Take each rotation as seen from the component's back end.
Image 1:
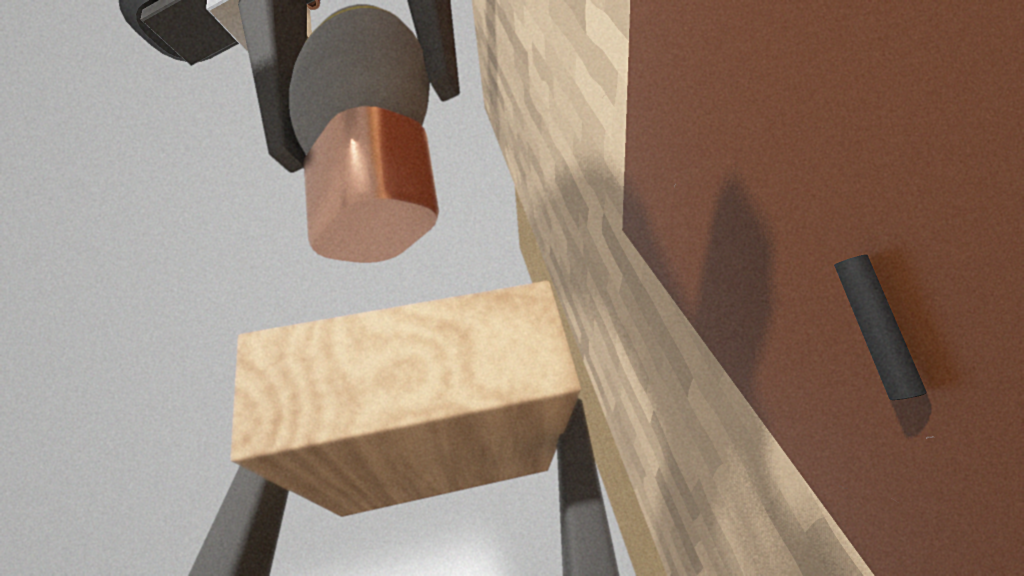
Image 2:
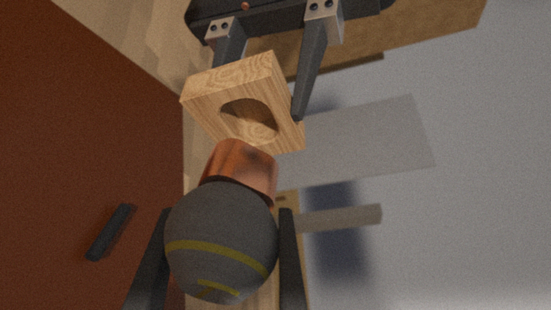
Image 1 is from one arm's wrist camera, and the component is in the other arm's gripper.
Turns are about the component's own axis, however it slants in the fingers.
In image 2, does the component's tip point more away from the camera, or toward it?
Away
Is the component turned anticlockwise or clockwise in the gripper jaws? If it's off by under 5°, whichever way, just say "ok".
Clockwise
